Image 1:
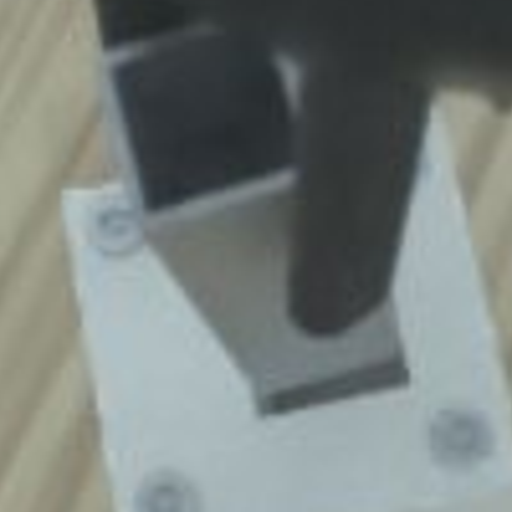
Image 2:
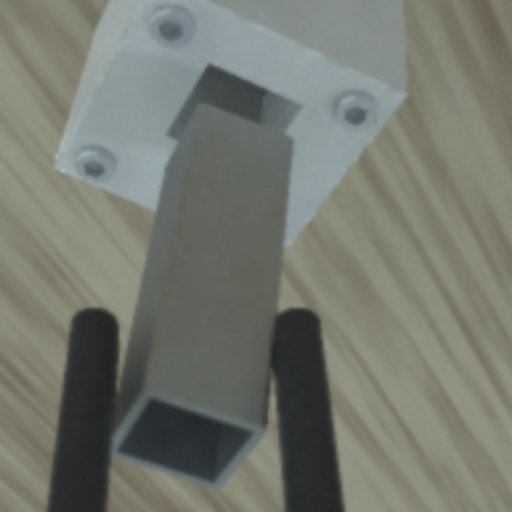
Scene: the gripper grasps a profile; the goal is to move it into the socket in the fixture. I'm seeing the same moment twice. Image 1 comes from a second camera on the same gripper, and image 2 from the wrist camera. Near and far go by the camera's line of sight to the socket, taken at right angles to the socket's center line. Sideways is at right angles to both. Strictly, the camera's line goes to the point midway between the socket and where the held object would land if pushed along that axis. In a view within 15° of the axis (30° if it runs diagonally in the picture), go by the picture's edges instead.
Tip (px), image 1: [309, 304]
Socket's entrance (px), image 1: [319, 328]
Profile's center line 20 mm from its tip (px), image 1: [274, 239]
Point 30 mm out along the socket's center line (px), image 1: [280, 230]
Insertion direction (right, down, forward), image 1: [0.12, 0.29, 0.95]
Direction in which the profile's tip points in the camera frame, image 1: [0.16, 0.28, 0.95]
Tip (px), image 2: [228, 155]
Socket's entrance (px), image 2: [232, 120]
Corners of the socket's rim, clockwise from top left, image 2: [208, 62], [303, 105], [254, 174], [164, 135]
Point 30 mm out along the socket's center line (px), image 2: [214, 261]
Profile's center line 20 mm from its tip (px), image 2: [212, 254]
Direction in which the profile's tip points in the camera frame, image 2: [0.12, -0.70, 0.70]
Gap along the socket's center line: 8.1 mm
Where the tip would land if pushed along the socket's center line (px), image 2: [232, 120]
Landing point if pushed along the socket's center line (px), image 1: [319, 328]

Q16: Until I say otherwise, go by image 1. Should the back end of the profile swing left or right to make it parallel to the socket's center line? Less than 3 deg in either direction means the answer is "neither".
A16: neither

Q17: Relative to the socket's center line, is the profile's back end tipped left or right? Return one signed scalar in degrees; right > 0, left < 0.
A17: -2.3

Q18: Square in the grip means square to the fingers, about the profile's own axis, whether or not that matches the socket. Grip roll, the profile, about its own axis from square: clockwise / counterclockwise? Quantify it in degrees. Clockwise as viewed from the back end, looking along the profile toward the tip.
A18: Clockwise, 21.4 deg

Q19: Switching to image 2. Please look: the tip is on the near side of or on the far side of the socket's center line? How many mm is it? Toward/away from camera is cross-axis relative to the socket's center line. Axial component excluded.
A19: 0.0 mm
